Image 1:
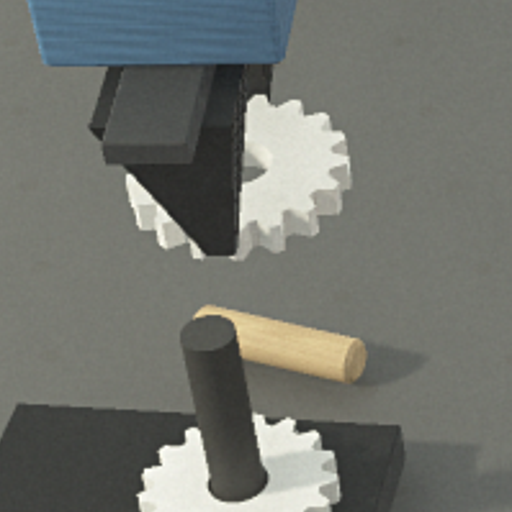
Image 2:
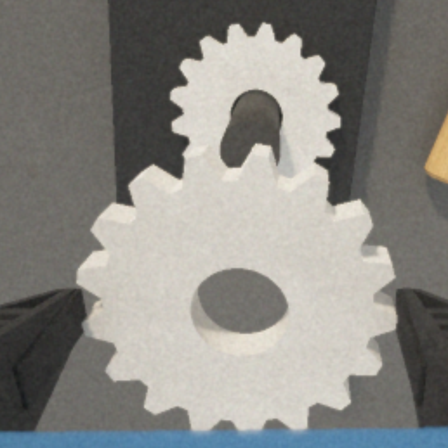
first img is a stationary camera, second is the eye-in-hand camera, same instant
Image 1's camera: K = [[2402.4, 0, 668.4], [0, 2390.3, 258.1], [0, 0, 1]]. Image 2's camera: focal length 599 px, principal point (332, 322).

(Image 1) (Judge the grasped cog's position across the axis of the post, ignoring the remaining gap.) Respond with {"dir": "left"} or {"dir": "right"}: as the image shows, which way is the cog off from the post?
{"dir": "right"}

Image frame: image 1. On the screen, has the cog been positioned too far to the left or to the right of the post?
It has been positioned too far to the right.

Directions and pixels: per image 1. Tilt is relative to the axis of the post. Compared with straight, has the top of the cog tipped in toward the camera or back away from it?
It has tipped 2.7 degrees in toward the camera.

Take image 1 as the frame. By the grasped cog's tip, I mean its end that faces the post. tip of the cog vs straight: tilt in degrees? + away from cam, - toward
+2.7°

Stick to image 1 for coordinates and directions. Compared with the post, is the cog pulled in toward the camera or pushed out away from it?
Pulled in
